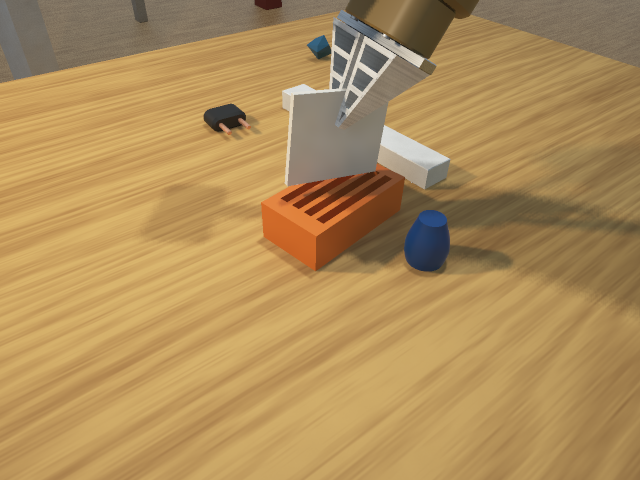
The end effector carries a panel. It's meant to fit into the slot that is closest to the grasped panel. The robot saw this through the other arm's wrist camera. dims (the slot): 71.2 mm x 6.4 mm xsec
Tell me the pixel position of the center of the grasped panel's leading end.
(331, 177)

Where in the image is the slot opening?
(332, 185)

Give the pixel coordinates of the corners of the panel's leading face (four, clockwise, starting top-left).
(284, 183), (372, 168), (375, 171), (287, 186)

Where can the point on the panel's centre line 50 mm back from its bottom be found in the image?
(341, 106)

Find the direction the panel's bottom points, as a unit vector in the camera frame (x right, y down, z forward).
[-0.10, 0.81, 0.58]

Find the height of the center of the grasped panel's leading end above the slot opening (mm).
5.2 mm

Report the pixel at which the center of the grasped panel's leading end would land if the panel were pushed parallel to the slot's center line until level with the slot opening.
(331, 183)

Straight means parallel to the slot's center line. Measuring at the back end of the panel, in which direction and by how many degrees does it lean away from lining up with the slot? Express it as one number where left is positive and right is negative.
-4.6°

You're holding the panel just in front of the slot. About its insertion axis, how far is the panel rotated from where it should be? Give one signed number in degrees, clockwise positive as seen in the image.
+19.0°

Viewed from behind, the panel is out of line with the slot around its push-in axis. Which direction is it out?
Clockwise

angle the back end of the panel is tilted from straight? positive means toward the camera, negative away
-4.8°

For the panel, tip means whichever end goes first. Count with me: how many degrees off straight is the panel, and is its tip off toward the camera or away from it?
4.8 degrees, toward the camera.
